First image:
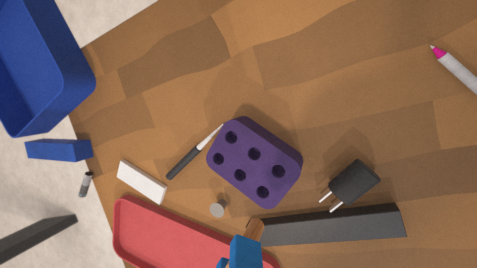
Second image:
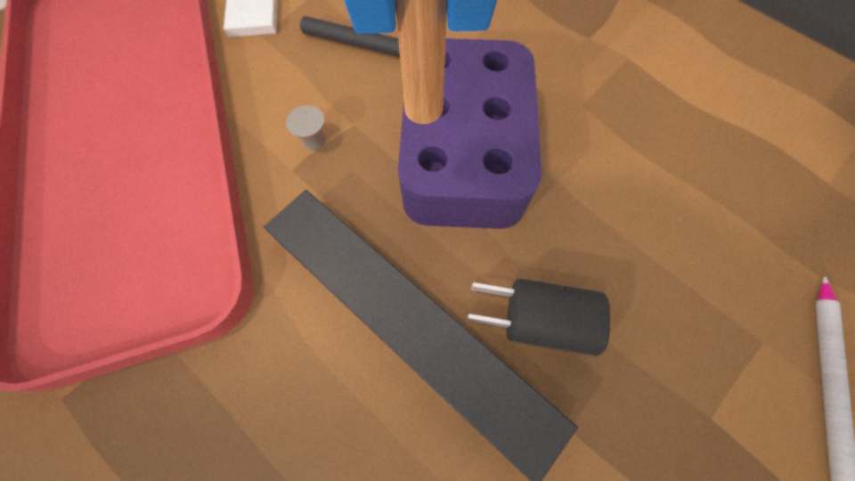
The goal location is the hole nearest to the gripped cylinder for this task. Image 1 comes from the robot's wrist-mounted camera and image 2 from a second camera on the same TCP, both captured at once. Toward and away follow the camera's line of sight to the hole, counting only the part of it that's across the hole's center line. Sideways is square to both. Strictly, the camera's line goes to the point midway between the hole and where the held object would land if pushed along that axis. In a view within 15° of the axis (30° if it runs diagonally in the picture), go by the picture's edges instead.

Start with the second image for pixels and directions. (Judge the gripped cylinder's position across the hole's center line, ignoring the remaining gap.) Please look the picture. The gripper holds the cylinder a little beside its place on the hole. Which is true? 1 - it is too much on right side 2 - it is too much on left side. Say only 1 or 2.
2
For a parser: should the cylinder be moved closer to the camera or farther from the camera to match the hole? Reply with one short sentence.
It should be moved farther from the camera.
